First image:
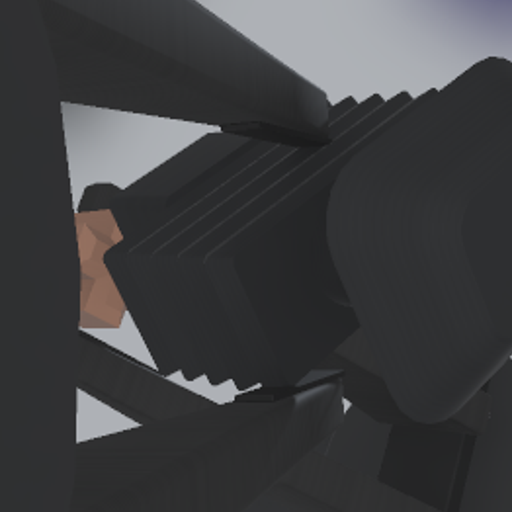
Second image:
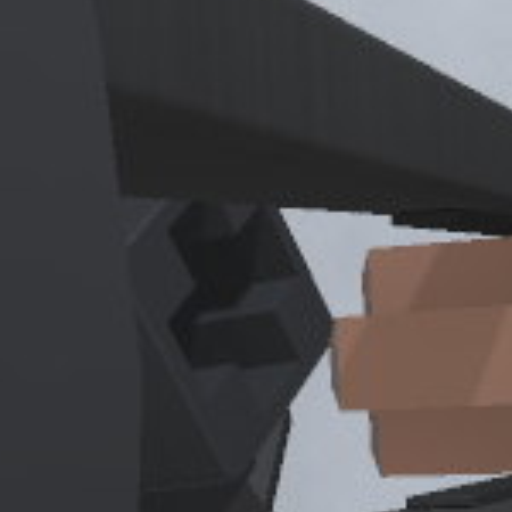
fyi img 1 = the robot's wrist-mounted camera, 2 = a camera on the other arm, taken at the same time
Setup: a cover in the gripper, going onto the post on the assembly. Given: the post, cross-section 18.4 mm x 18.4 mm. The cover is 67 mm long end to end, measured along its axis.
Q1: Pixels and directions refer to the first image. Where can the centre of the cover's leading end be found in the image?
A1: (190, 228)
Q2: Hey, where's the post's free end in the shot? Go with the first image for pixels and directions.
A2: (127, 267)
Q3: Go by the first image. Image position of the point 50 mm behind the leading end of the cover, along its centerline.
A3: (424, 234)
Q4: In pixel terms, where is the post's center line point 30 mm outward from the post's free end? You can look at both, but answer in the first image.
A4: (247, 261)
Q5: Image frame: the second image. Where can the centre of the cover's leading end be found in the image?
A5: (236, 298)
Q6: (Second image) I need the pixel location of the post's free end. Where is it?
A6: (377, 362)
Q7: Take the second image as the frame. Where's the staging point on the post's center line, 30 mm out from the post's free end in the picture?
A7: (87, 379)
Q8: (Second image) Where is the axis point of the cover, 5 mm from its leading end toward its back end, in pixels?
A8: (189, 306)
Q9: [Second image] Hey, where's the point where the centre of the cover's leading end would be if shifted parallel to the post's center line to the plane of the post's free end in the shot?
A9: (373, 287)
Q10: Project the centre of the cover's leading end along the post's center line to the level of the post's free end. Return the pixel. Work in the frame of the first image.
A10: (139, 232)
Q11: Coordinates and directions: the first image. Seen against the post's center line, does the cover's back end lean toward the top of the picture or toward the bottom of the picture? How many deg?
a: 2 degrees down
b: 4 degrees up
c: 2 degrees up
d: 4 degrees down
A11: d
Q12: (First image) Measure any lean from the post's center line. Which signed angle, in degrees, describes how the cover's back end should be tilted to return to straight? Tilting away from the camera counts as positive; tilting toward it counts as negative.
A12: +2°
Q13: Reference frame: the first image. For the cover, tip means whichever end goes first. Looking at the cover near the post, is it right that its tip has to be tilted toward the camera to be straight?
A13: Yes
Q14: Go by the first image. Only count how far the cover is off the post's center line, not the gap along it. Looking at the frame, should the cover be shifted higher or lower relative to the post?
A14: Lower
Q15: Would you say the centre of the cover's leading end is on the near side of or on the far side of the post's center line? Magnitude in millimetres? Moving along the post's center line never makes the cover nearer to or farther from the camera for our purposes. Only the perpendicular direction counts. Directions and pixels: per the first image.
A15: far side, 2.8 mm
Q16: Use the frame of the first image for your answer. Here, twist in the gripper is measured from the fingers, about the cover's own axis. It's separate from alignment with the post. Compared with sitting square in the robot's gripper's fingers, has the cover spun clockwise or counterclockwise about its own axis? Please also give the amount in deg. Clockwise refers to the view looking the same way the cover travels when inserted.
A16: counterclockwise, 29 degrees
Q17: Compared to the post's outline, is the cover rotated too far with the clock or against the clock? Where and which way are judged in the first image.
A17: with
